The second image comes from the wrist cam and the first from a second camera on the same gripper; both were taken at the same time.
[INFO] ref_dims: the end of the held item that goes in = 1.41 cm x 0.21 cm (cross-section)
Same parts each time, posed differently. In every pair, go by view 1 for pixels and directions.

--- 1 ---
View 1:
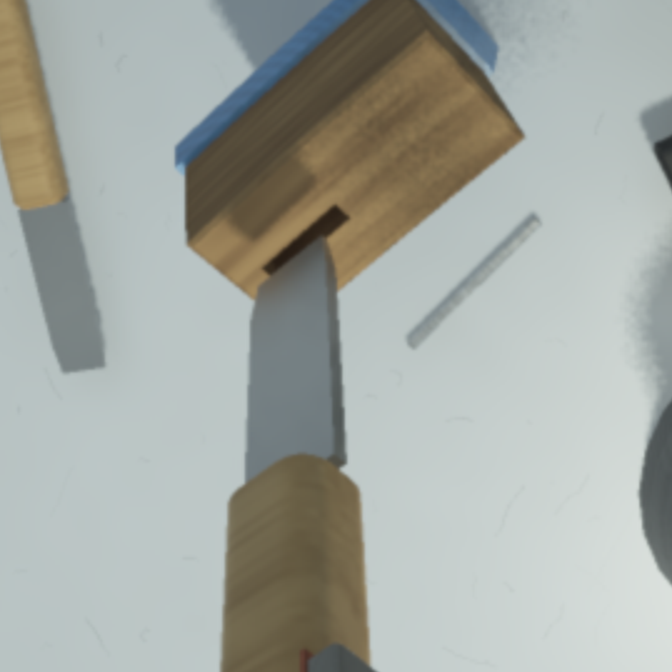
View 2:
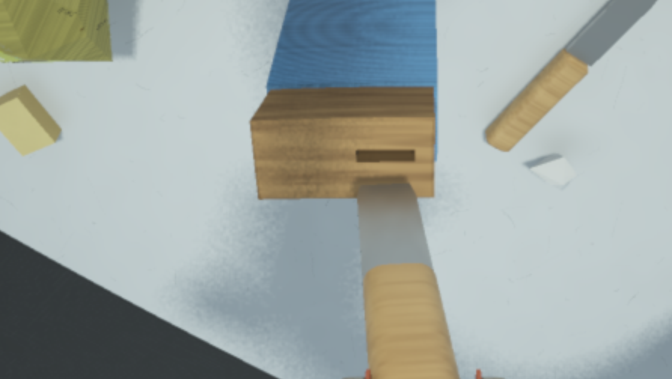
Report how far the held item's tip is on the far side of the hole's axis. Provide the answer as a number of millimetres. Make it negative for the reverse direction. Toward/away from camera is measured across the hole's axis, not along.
-3
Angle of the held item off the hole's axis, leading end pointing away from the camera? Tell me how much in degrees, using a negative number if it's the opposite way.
-4
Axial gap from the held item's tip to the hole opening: 11 mm

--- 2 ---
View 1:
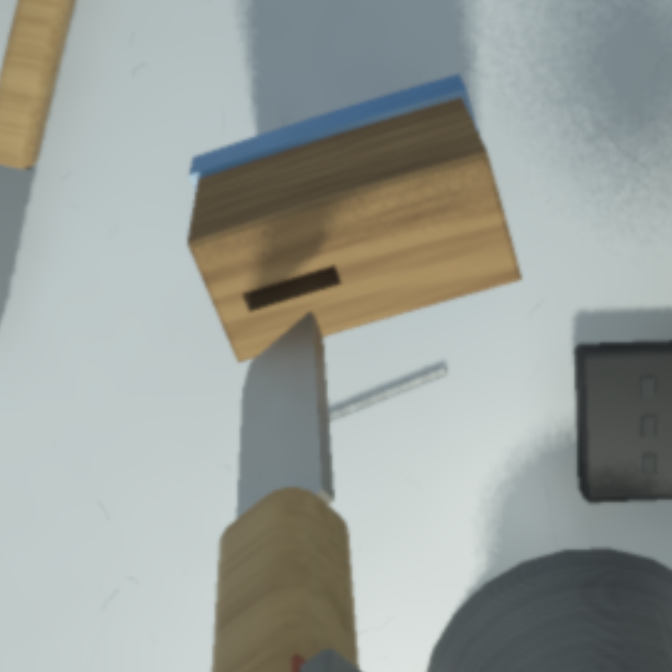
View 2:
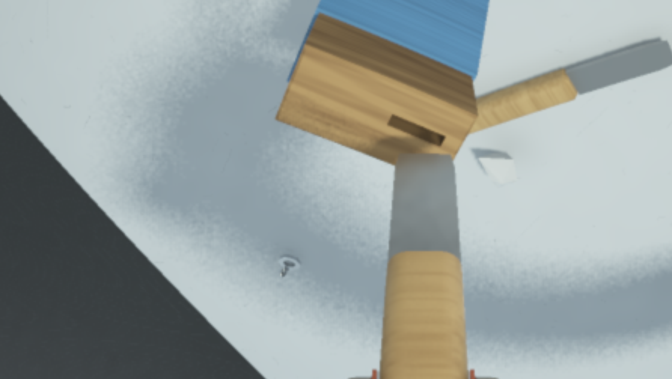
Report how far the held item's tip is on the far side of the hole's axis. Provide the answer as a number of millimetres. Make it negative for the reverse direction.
1
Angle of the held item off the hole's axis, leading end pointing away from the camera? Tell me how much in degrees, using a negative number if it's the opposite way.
0
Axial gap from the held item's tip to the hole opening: 14 mm

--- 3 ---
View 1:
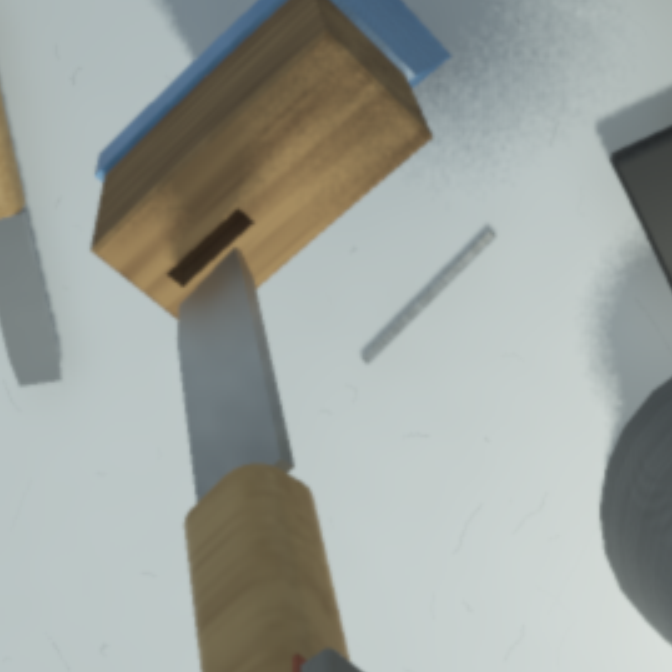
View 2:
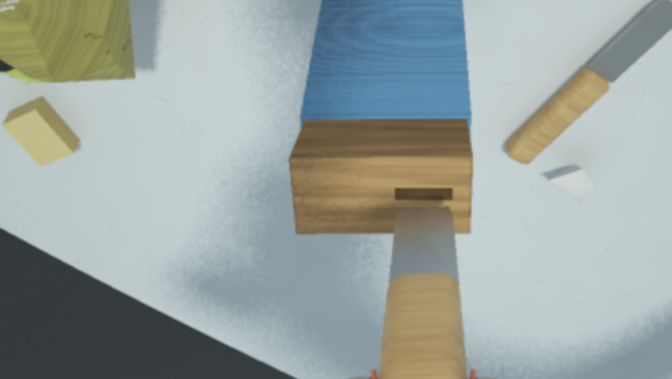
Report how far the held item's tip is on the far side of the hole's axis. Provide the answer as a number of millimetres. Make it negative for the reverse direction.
0
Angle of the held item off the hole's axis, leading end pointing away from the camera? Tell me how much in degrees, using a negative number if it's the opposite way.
-5
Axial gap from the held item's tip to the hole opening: 9 mm
